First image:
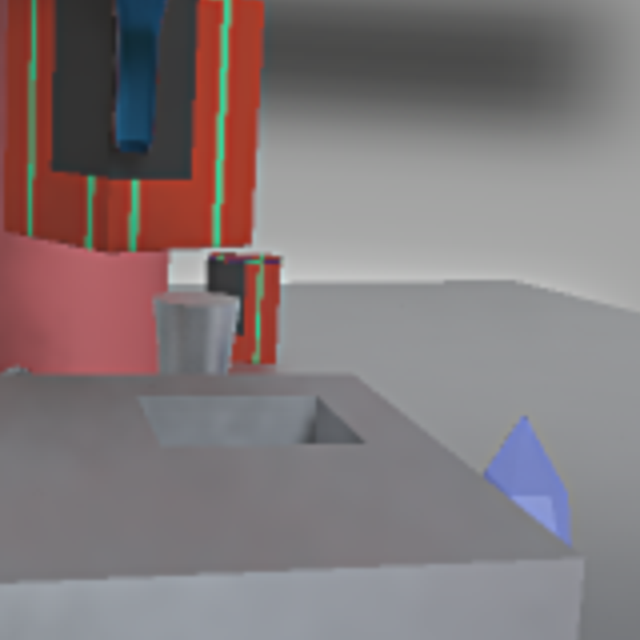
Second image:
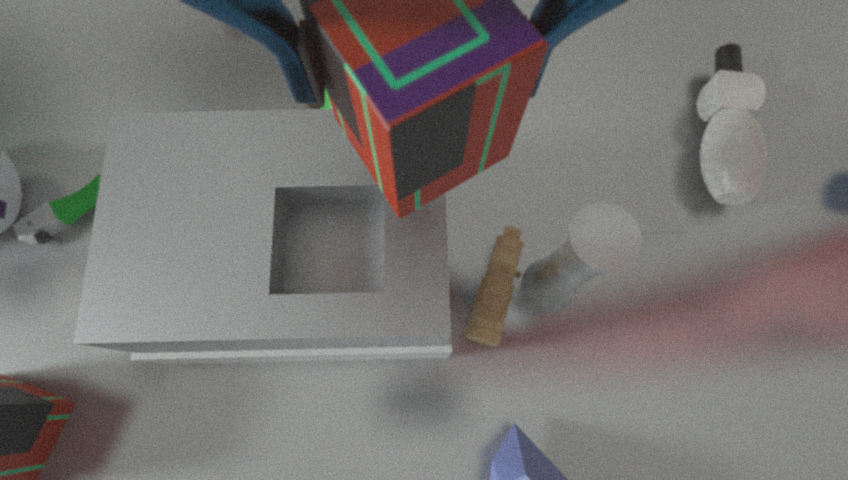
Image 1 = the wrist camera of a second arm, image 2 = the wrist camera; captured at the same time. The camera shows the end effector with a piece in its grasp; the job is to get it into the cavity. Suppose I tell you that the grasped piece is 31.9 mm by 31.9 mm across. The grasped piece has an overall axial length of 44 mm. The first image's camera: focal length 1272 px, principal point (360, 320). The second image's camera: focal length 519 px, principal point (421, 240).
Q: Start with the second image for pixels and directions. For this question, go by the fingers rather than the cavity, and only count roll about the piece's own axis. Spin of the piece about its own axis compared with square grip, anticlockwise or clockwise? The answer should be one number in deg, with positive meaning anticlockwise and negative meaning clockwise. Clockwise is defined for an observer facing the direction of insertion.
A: 30.3

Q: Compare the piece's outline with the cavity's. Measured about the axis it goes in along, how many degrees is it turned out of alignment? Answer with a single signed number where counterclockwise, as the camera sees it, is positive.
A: +30.3 degrees

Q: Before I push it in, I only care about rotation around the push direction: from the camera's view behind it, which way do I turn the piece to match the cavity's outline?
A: Clockwise

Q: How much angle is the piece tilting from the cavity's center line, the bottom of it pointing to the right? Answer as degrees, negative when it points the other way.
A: 0.0

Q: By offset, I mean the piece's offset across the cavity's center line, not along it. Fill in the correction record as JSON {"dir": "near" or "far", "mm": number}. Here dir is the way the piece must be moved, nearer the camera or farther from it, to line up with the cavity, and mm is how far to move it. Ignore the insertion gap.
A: {"dir": "near", "mm": 11.0}
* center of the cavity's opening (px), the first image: (246, 419)
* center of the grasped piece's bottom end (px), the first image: (128, 239)
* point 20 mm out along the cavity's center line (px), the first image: (252, 302)
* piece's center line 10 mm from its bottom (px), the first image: (130, 184)
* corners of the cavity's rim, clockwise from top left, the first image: (137, 396), (316, 395), (367, 443), (161, 446)
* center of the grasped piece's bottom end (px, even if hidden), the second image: (421, 138)
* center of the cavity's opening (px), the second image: (328, 238)
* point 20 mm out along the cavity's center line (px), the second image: (314, 215)
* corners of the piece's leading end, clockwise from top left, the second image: (338, 120), (440, 66), (505, 156), (400, 217)
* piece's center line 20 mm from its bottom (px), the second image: (421, 94)
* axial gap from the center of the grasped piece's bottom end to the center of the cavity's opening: 26.7 mm
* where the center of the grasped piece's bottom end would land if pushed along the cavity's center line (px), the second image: (421, 180)
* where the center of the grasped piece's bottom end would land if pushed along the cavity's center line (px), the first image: (123, 382)

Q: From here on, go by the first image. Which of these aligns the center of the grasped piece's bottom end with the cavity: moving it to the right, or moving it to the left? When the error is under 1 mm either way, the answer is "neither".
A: right

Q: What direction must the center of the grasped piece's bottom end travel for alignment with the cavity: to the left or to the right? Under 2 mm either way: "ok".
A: right
